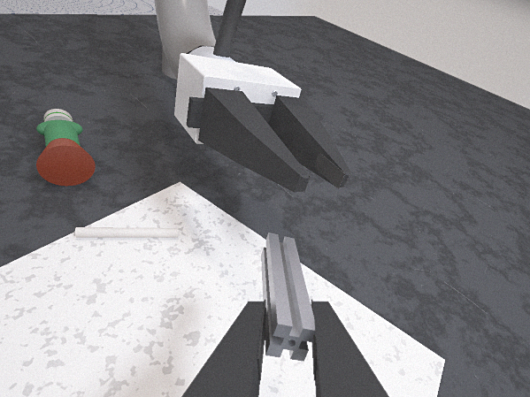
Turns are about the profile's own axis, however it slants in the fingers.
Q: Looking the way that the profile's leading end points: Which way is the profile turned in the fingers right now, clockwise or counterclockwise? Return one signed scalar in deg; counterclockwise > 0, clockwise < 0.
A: -18
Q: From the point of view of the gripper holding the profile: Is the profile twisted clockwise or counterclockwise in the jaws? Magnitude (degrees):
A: 18 degrees clockwise
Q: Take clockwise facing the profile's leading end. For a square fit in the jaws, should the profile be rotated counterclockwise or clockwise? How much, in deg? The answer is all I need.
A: 18 degrees clockwise
